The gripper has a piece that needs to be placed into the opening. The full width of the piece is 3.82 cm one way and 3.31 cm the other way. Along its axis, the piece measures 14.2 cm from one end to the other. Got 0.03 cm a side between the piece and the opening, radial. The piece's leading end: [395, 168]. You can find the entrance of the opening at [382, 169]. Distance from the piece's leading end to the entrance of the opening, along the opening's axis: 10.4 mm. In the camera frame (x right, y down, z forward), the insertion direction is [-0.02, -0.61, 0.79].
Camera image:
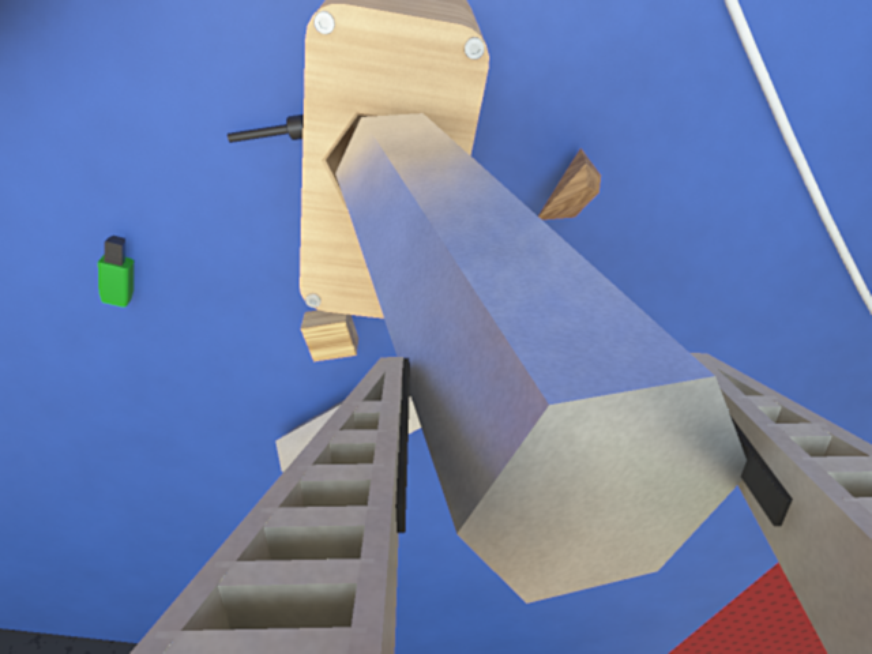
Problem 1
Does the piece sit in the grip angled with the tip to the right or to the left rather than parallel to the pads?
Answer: Left

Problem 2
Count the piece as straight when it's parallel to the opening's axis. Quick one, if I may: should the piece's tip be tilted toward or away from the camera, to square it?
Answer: Toward

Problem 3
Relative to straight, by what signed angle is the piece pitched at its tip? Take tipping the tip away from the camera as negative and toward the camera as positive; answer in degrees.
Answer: -8°

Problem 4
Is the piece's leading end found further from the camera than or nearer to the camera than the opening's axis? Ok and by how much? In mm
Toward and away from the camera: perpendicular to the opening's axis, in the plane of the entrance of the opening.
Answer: Nearer, 5.2 mm

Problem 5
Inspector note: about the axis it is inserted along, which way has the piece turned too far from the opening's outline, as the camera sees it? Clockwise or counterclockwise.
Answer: counterclockwise

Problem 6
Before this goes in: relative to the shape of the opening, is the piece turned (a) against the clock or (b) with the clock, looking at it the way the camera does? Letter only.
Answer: a
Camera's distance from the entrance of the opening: 20.5 cm
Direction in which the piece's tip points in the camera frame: [-0.24, -0.50, 0.83]
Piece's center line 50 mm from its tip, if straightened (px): [388, 246]
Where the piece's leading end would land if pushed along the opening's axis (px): [396, 156]
